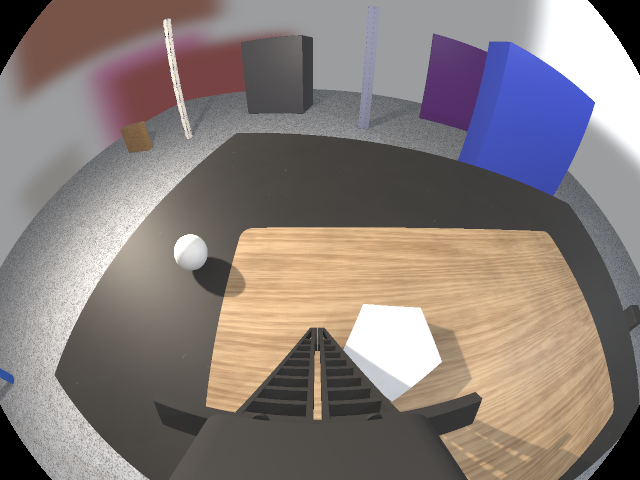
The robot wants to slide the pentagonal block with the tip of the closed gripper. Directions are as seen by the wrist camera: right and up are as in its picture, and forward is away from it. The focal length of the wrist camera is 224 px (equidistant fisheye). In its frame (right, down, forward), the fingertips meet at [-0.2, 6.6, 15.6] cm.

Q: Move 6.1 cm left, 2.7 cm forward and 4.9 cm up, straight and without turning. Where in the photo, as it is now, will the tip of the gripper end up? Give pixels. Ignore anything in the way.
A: [245, 260]

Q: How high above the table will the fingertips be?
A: 2.4 cm

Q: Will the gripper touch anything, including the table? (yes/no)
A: no

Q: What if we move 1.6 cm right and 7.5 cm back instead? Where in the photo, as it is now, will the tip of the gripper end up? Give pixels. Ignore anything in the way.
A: [352, 393]

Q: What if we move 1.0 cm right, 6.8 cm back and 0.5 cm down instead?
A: [337, 393]

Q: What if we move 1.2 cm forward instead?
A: [317, 324]

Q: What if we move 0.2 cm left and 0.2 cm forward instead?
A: [314, 329]
